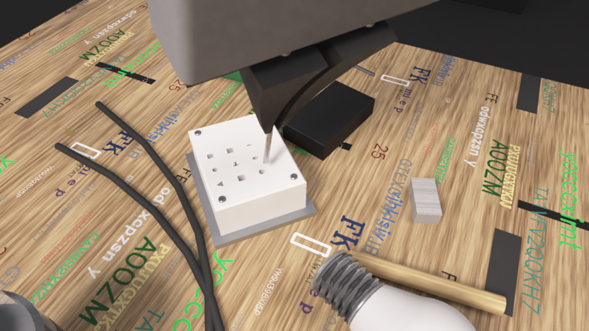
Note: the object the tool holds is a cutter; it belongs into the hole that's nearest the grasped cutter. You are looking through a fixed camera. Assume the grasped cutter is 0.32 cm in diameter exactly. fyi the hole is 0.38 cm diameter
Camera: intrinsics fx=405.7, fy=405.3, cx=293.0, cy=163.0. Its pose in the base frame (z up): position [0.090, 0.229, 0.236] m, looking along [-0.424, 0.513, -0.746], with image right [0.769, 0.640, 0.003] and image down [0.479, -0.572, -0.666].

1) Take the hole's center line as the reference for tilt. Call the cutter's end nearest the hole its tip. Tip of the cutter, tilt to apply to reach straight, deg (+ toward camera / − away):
-9°

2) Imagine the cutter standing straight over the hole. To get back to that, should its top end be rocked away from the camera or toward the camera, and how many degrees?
Toward the camera, 9 degrees.

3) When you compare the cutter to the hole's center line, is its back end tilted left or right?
right

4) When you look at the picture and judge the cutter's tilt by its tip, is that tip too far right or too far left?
The tip is too far left.

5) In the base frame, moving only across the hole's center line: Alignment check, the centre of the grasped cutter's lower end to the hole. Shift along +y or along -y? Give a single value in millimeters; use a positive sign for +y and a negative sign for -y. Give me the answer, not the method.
-3

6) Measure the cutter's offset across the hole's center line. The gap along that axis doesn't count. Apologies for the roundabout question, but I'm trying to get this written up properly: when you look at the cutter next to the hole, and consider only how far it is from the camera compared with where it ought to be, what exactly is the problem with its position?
It's too far from the camera

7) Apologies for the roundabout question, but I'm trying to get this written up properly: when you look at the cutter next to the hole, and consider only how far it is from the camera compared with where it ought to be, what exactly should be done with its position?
Move it closer to the camera

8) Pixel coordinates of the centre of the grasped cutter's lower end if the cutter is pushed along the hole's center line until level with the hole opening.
x=266, y=169

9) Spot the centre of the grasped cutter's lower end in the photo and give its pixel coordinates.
x=265, y=163

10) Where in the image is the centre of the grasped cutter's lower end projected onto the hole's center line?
x=261, y=165

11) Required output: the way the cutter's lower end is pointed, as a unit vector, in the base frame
[-0.01, -0.22, -0.98]

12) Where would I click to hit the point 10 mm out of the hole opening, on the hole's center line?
x=261, y=160

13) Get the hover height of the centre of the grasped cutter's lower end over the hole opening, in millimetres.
6 mm

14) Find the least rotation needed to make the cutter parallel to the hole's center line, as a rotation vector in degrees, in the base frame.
[13, 0, 0]

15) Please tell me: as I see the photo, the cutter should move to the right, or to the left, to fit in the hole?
To the left

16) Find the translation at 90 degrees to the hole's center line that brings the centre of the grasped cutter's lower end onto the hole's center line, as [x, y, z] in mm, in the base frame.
[-0.7, -2.6, 0.0]

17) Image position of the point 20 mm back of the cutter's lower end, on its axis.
x=269, y=134

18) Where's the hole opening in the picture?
x=262, y=171
